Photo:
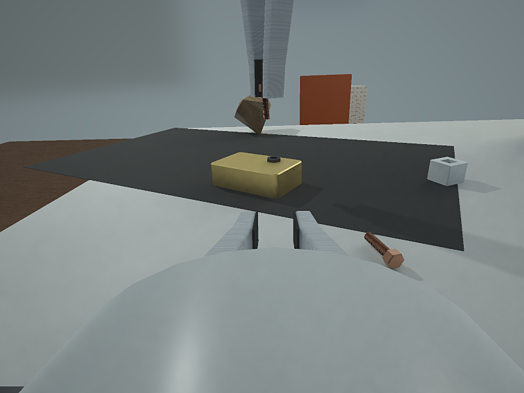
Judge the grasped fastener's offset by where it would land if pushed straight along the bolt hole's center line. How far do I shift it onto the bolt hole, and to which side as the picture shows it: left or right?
5.5 mm to the right
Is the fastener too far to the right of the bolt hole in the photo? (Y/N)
N
